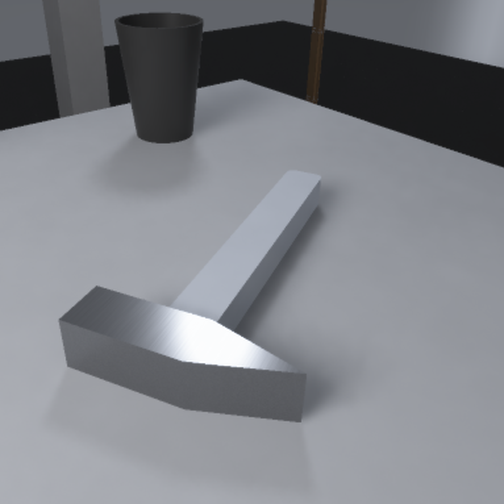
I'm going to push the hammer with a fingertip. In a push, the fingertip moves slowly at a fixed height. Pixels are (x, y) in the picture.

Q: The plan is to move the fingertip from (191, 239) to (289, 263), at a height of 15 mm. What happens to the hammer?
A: It slides, and turns clockwise by about 25° (seen from above).
